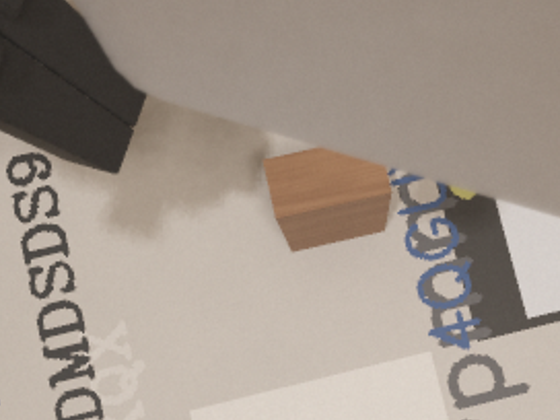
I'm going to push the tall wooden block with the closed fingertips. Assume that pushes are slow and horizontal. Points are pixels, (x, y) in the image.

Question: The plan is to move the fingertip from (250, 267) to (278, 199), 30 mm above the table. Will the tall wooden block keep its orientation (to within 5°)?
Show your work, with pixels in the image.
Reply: In the image, it goes mostly up.
The center of mass is at (330, 199).
The push's line passes left of the center of mass.
Pushing up, left of the center of mass, turns it clockwise.
Answer: No
